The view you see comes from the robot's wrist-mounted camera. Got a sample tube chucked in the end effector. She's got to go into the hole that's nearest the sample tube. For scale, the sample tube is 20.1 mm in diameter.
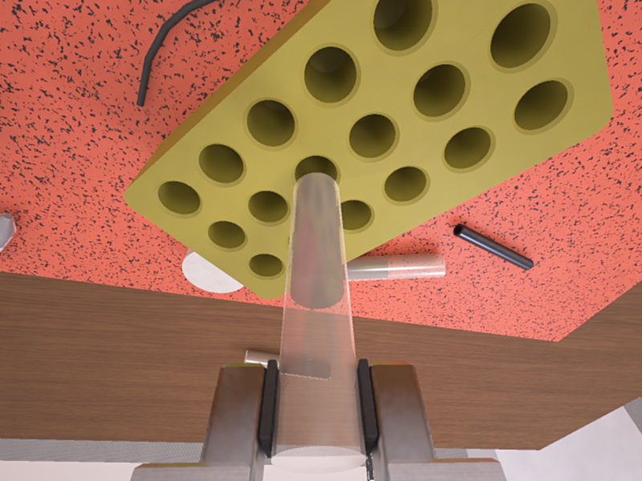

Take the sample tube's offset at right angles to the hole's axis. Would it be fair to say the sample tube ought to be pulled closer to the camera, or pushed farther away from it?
pushed
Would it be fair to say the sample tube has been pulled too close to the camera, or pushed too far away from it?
pulled
